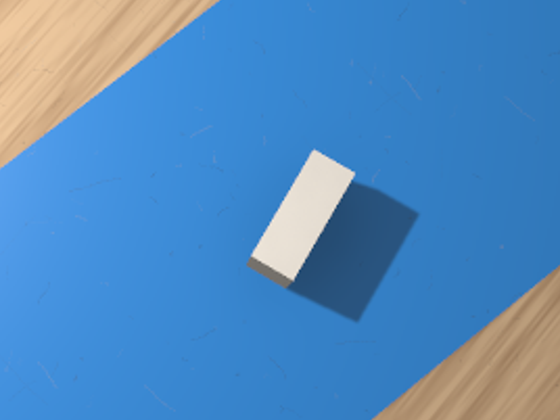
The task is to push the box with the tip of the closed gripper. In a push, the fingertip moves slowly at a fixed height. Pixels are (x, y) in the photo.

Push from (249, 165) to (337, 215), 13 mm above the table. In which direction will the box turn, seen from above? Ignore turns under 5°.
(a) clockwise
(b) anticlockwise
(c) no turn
a
